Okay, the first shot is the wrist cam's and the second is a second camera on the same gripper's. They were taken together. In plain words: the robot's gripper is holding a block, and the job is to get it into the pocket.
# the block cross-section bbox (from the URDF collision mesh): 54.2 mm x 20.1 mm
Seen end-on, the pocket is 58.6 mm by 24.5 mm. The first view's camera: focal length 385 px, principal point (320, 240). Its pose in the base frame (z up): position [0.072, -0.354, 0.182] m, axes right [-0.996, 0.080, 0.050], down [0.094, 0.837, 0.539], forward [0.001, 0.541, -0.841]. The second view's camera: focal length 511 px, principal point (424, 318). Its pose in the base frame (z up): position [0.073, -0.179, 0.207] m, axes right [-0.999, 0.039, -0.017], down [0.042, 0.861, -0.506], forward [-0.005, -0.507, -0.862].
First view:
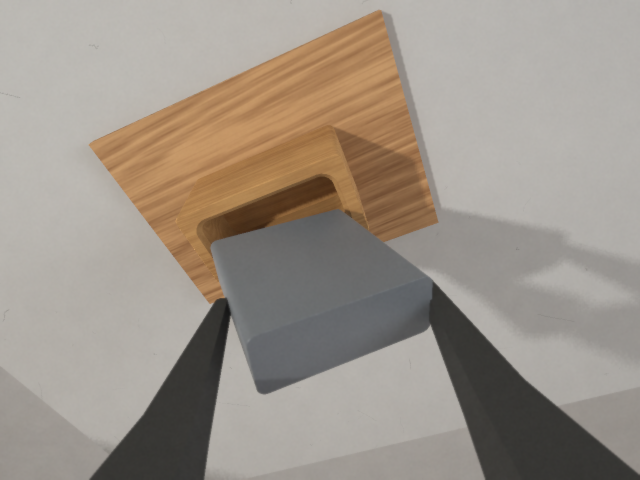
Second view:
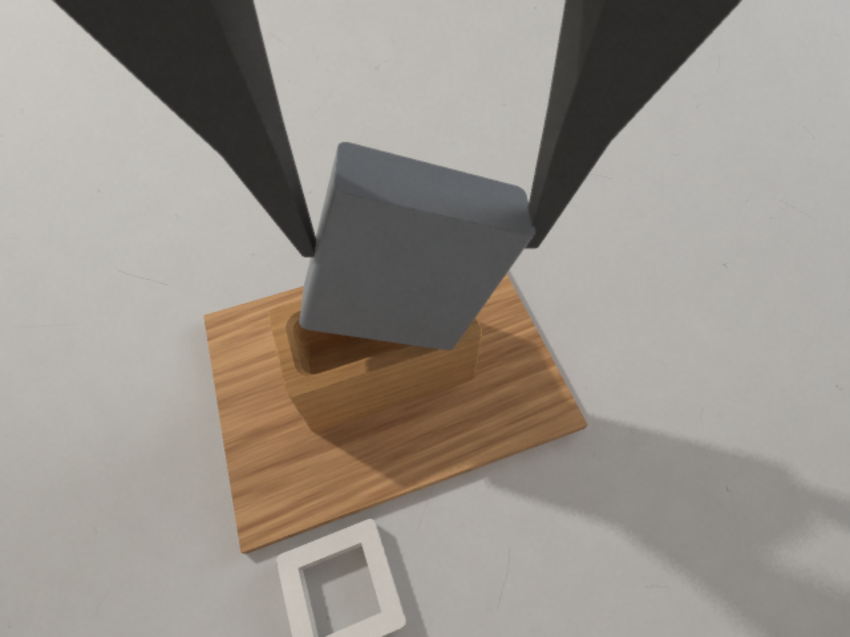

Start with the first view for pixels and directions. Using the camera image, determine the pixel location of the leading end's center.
(283, 246)

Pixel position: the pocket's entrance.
(274, 225)

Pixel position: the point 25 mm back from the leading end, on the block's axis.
(305, 276)

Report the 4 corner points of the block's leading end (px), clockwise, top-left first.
(208, 242), (342, 207), (345, 250), (220, 287)

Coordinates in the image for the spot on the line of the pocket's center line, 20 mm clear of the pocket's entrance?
(271, 253)

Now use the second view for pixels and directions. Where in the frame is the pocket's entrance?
(373, 322)

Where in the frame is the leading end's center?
(380, 316)

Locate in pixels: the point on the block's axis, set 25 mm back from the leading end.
(401, 270)

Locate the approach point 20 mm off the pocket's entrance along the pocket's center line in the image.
(367, 292)

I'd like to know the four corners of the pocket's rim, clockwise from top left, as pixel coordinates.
(288, 318), (436, 274), (460, 325), (303, 375)

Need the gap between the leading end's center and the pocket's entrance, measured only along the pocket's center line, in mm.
10 mm

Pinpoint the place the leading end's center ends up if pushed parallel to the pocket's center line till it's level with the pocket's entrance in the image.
(383, 330)

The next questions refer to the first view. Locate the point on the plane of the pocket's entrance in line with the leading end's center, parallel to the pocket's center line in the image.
(283, 233)

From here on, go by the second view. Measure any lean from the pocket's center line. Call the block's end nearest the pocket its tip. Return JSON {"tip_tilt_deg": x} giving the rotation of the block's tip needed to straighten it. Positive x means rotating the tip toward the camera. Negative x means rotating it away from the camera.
{"tip_tilt_deg": -2}

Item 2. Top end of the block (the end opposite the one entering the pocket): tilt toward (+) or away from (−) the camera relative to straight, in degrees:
-2°

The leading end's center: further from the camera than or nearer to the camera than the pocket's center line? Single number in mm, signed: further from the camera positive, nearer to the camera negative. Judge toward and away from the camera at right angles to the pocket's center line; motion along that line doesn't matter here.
-4

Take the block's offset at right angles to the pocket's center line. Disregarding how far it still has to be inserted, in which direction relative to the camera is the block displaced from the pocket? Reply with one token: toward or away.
toward

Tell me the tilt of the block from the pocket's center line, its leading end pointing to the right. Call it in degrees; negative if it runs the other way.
-21

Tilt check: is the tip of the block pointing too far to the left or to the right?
left

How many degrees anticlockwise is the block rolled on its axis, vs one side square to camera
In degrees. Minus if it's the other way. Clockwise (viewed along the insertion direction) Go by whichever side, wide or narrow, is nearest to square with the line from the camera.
20

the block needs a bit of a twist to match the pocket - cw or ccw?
ccw

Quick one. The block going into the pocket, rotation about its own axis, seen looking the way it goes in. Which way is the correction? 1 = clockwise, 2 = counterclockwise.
2

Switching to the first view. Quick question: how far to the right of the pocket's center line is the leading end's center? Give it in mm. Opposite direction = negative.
4

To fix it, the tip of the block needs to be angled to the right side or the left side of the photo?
It needs to be angled to the right side.

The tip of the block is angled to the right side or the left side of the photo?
It is angled to the left side.
